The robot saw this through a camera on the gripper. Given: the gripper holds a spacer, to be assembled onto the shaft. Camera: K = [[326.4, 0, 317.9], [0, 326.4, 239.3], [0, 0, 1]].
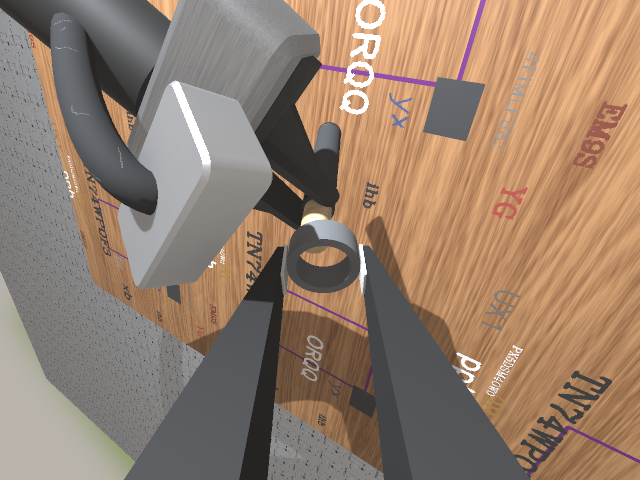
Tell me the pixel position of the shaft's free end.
[313, 242]

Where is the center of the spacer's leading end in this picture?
[323, 247]

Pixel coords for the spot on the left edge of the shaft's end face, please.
[297, 240]

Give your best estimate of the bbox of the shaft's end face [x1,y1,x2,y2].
[297, 230, 328, 253]

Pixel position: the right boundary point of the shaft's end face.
[328, 244]

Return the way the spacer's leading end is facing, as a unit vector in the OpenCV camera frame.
[0.01, -0.62, 0.78]

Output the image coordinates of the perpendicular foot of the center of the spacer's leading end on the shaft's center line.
[312, 244]

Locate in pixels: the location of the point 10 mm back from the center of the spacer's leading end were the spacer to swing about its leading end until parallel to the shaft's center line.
[321, 261]

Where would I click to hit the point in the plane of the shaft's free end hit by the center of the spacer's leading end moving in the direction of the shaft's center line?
[323, 245]

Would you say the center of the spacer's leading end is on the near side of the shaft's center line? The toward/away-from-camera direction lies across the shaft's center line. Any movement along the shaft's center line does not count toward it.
No

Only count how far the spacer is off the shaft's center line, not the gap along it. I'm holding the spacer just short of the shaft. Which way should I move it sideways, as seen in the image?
Left.
